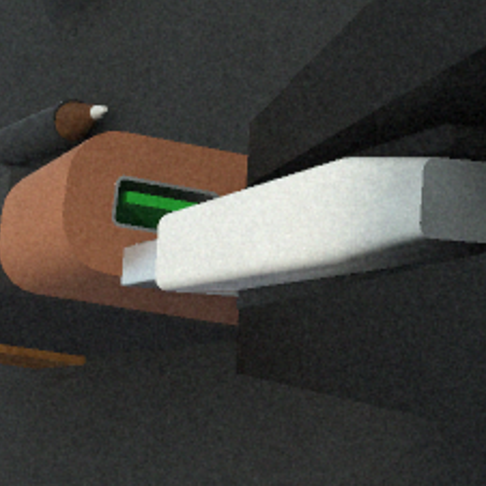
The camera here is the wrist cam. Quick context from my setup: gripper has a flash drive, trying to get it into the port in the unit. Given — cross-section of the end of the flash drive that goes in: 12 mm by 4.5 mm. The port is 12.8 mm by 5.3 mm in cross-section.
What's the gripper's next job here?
Roll the flash drive 5° clockwise, as seen from its rear end. Move the flash drive 0.0070 m up in the image and 0.0035 m away from the camera. Then push it straight in.

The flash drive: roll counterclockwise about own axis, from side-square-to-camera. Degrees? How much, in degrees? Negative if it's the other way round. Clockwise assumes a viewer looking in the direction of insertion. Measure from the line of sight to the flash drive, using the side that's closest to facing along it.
-15
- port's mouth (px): (166, 209)
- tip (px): (169, 270)
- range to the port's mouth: 12.4 cm
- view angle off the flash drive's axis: 30°
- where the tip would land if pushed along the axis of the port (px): (156, 273)
